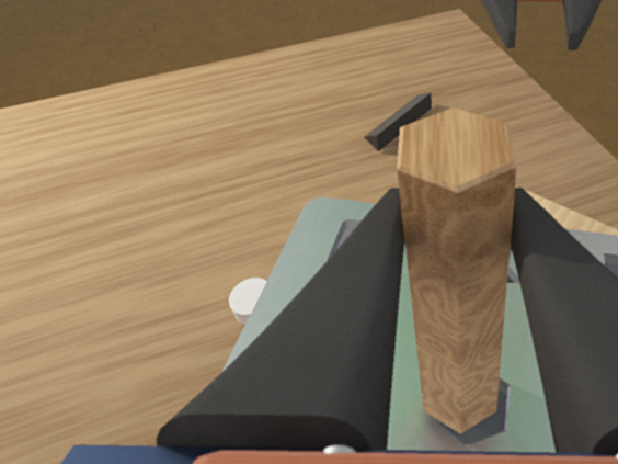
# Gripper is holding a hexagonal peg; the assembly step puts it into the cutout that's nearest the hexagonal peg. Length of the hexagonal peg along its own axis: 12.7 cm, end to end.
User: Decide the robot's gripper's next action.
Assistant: Roll the hexagonal peg 10° clockwise, as seen from its top. Move the hexagonal peg 5 mm to the right. Then guide it straight in.
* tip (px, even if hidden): [459, 391]
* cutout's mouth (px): [470, 399]
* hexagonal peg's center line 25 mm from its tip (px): [458, 358]
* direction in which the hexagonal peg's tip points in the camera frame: [0.06, 0.78, 0.63]
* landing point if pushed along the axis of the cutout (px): [458, 398]
